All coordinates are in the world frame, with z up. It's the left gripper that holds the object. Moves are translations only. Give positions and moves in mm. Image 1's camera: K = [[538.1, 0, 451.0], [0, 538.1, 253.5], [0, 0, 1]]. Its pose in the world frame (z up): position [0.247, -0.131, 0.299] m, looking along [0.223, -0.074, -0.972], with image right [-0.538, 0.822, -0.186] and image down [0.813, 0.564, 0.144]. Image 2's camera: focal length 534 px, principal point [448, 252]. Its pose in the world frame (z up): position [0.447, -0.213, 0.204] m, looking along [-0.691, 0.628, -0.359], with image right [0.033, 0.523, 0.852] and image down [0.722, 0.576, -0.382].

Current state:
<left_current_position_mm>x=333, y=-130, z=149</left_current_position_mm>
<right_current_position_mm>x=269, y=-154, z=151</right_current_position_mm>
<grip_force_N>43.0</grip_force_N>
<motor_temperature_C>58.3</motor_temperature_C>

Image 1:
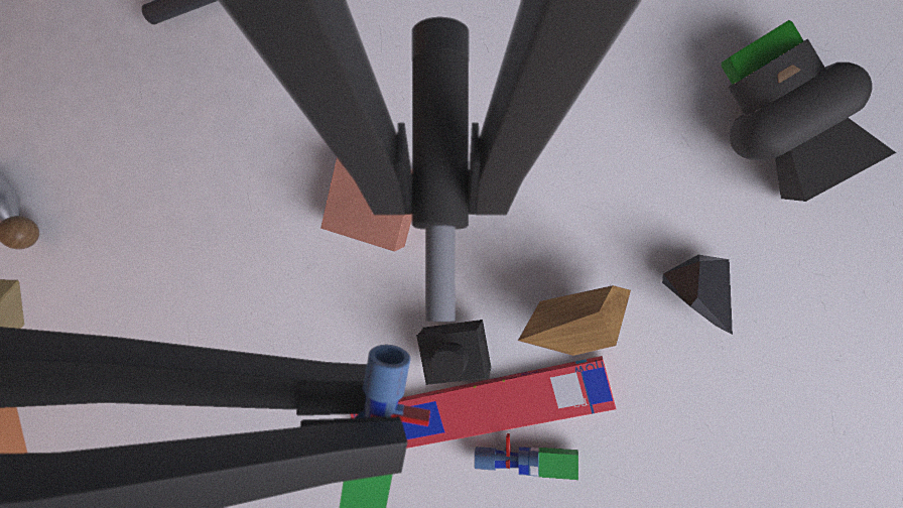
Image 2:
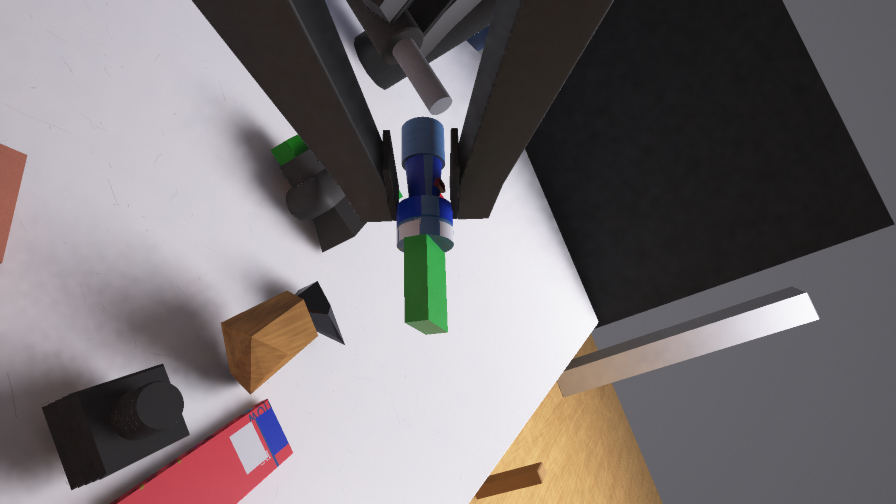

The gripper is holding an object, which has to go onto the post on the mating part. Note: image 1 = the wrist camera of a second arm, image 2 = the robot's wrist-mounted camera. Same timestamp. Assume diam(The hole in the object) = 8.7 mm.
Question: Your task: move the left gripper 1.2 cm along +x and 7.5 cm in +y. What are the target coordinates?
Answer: x=345, y=-55, z=149
